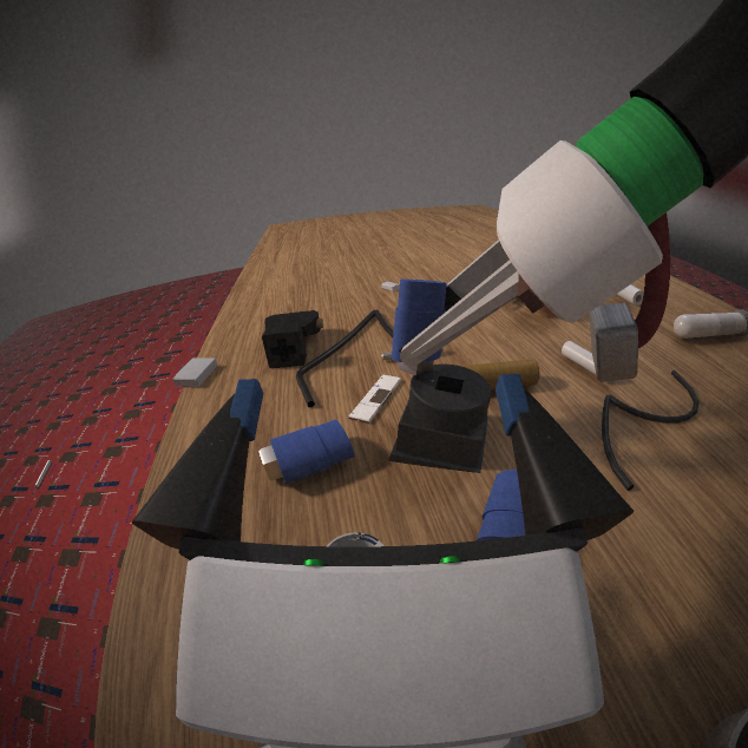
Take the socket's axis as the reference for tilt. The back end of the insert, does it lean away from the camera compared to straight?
Yes
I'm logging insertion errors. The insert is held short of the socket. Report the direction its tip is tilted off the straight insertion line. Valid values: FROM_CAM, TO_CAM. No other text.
TO_CAM
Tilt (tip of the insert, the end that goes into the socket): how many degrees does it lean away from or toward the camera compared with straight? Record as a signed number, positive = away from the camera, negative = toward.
-16°
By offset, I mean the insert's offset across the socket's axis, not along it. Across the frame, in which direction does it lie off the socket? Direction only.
left
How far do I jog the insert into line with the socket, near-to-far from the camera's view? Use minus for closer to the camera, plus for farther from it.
-3.1 mm
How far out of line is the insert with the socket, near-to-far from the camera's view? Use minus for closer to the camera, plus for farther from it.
+3.1 mm
